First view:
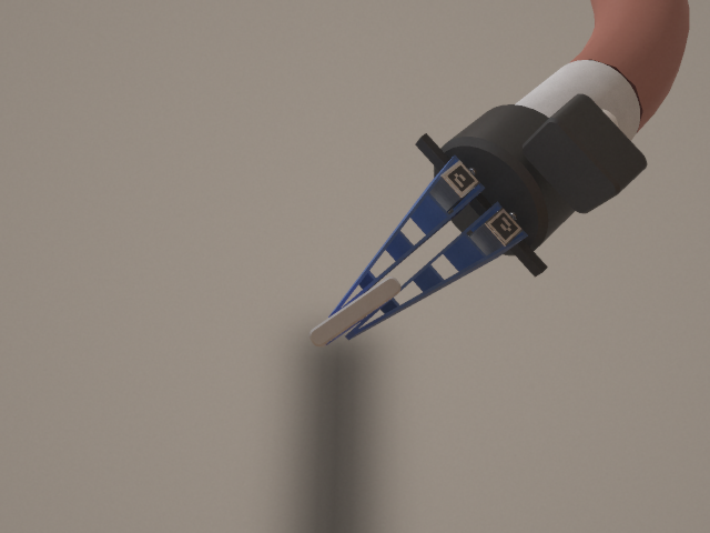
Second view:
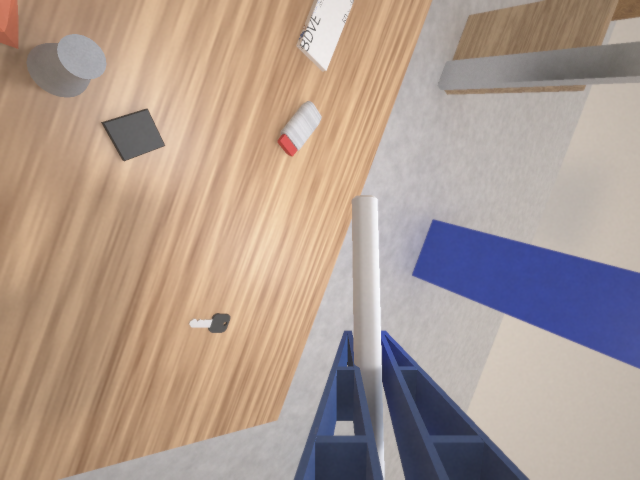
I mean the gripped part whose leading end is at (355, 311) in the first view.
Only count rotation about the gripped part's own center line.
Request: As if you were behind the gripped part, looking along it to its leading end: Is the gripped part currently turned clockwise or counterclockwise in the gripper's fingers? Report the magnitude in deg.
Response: Counterclockwise, 7 degrees
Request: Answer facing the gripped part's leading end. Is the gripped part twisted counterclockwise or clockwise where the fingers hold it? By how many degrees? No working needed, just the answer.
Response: Clockwise, 7 degrees
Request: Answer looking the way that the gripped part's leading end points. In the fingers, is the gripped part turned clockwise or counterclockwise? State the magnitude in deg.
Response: Counterclockwise, 7 degrees
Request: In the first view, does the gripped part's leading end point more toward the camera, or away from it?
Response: Toward
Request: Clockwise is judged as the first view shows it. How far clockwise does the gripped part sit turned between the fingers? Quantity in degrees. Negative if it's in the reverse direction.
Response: +7
